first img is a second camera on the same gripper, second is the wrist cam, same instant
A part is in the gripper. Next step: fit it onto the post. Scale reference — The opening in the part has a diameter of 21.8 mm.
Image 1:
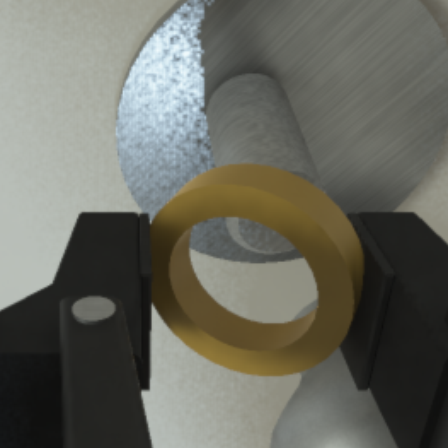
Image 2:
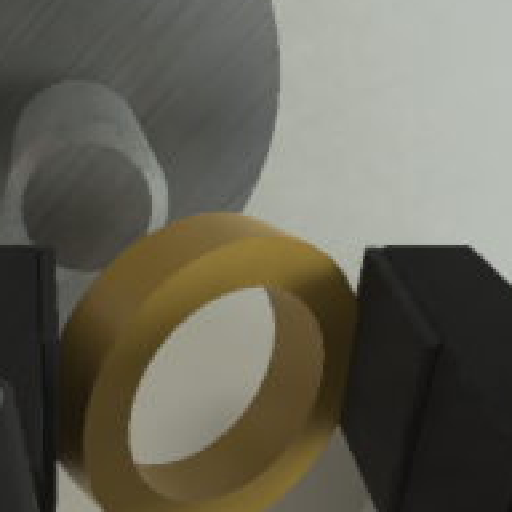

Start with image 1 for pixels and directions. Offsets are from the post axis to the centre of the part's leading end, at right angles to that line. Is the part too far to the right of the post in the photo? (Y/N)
N
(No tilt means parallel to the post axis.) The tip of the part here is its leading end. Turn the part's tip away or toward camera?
toward
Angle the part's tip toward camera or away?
toward
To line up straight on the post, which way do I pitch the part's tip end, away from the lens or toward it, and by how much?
Toward the lens, 16°
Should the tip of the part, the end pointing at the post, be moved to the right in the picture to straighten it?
No
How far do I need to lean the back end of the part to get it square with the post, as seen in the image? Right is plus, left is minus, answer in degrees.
25°
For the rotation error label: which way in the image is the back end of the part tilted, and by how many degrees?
Left, 25°
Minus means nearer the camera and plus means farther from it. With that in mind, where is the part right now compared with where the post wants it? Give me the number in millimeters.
-12.1 mm
